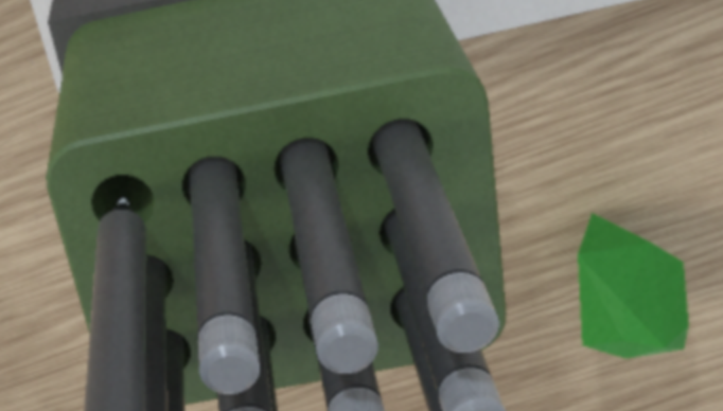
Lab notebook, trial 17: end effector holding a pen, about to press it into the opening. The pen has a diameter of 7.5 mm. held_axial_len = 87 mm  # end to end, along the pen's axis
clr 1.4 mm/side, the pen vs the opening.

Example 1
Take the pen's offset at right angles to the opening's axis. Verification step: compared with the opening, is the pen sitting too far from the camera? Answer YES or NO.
NO
